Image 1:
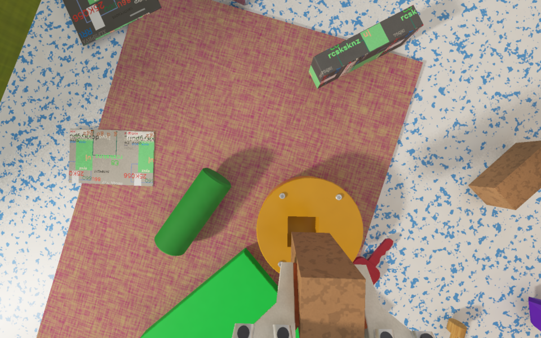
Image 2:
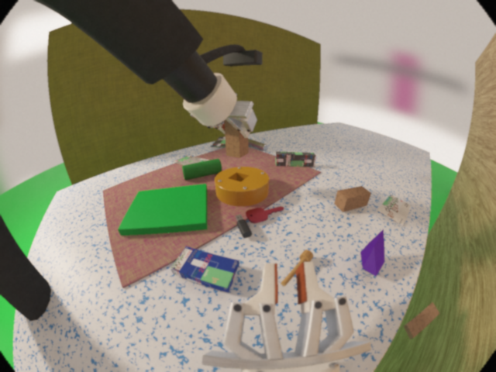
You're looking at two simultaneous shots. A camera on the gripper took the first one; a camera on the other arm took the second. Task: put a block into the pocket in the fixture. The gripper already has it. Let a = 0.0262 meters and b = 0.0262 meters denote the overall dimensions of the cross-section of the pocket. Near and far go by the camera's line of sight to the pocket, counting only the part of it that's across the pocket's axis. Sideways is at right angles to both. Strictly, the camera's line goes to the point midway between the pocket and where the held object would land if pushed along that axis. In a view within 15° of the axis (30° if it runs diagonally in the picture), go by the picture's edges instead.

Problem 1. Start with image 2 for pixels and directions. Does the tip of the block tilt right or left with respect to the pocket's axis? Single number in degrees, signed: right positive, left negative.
0
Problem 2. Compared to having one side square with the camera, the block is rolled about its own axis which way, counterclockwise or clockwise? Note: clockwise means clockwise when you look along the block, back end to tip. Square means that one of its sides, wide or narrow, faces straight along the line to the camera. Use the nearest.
clockwise
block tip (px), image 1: (310, 251)
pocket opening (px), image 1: (303, 232)
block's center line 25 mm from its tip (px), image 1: (316, 269)
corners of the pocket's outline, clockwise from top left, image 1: (287, 216), (319, 217), (318, 247), (287, 247)
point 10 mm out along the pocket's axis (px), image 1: (304, 235)
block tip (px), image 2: (237, 154)
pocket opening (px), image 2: (238, 176)
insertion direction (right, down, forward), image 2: [0.02, 0.87, 0.50]
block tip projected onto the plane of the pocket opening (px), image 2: (238, 176)
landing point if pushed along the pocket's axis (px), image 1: (303, 232)
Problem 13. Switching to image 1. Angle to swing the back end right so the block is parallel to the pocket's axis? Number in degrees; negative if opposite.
0
